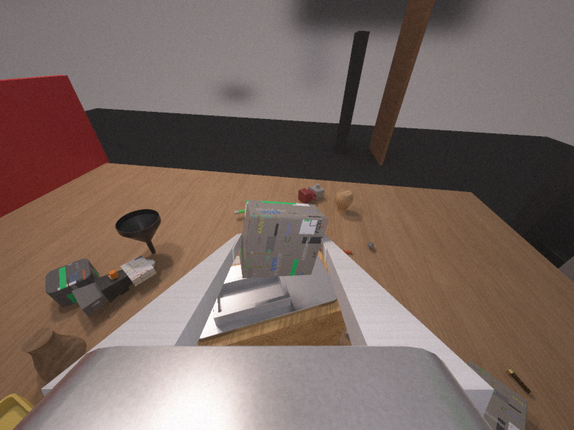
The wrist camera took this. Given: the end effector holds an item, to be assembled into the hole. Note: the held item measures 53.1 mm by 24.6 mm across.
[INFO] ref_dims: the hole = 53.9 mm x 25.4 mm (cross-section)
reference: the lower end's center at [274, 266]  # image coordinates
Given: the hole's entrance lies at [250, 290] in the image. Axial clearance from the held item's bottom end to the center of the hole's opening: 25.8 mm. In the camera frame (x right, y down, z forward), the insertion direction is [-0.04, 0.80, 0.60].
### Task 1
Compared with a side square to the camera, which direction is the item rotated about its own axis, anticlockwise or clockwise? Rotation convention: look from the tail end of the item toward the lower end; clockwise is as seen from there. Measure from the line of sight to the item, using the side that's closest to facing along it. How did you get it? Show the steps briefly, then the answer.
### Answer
Across its lower end, its midline runs from [241, 267] to [304, 265]
Square to the camera, that would run from [242, 259] to [306, 273]
So it's rolled about 21° anticlockwise
=> Anticlockwise
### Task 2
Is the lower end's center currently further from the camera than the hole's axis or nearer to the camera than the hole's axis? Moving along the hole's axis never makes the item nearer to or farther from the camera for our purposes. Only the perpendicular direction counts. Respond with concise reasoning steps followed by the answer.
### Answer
Lower end at [274, 266], hole at [250, 290]
Gap along the axis ≈ 25.8 mm
Pushed straight in, it lands at [274, 285]
Its miss has a component of 1.9 px further from the camera
Scale that way ≈ 1.02 px/mm
Offset = 1.9 / 1.02 = 1.9 mm
=> Further
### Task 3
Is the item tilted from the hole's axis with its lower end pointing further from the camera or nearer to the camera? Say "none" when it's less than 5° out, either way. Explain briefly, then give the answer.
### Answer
Lower end at [274, 266]
50 mm back along its center line: [287, 209]
If it were straight, that would be at [274, 215]
The difference has a component of 7.1 px further from the camera
At about 0.9 px/mm, that's 7.1 / 0.9 = 7.9 mm
Its tail end leans asin(7.9 / 50) = 9° that way, so its lower end points nearer to the camera
=> Nearer
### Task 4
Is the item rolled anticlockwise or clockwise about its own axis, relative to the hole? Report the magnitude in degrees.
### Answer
Clockwise, 3°
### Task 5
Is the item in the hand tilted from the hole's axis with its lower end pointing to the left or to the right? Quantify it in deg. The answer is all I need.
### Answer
Left, 11°
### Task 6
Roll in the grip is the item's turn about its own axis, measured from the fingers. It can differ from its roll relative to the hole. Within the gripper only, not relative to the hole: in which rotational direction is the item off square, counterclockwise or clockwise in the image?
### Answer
Counterclockwise
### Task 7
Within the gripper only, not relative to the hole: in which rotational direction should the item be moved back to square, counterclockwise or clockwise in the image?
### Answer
Clockwise
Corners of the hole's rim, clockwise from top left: [216, 285], [277, 271], [285, 294], [218, 312]
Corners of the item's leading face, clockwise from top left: [240, 257], [300, 256], [309, 274], [243, 278]
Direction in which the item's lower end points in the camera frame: [-0.20, 0.88, 0.43]
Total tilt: 14°
